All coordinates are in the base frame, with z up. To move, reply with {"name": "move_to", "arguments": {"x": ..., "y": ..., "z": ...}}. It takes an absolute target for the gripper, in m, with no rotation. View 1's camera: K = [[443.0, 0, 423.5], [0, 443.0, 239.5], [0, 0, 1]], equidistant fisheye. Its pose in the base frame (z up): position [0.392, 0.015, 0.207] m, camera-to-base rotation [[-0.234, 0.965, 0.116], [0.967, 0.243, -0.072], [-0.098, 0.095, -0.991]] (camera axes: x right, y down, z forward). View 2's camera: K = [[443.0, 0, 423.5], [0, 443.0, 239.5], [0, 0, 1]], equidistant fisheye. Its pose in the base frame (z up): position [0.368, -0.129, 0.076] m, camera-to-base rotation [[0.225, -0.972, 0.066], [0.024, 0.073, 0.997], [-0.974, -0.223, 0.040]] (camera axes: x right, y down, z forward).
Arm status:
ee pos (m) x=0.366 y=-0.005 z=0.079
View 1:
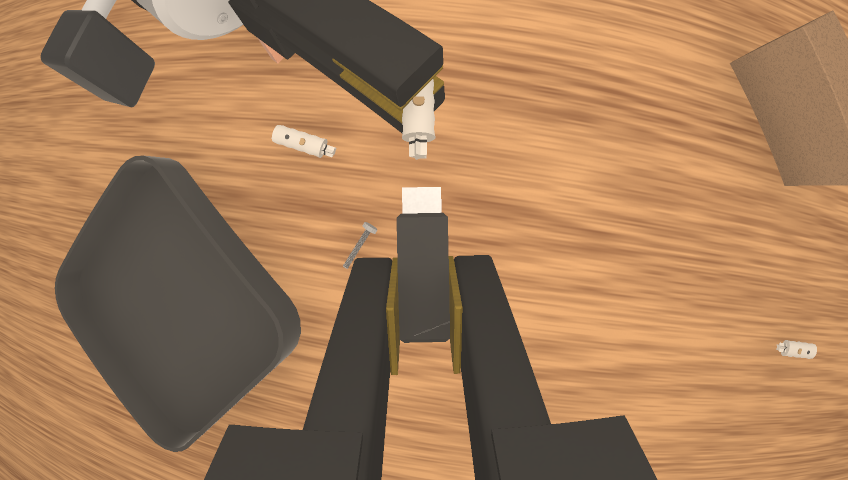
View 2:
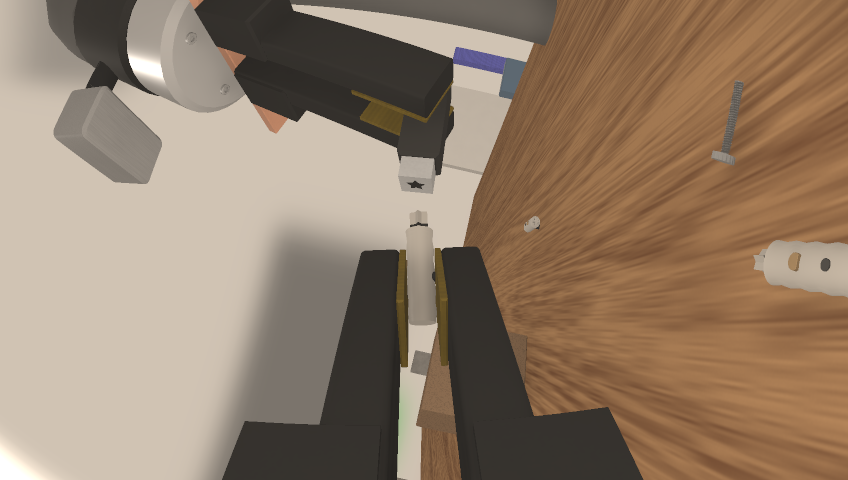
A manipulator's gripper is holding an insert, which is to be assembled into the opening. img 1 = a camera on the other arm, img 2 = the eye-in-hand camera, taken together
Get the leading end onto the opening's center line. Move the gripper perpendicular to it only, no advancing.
{"name": "move_to", "arguments": {"x": 0.366, "y": -0.004, "z": 0.081}}

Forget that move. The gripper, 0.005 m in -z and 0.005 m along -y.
{"name": "move_to", "arguments": {"x": 0.366, "y": -0.010, "z": 0.074}}
